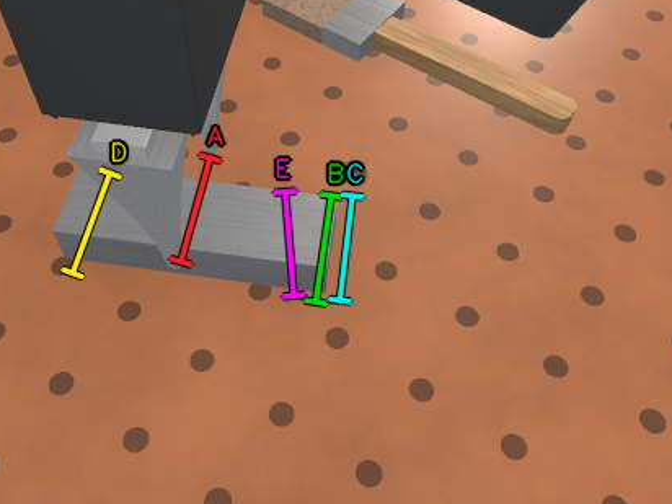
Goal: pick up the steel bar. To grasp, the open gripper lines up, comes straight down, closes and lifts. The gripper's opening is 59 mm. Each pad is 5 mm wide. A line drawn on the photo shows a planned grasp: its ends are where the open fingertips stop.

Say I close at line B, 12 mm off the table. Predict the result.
It swings in the fingers, since they grip too far from its center of mass.
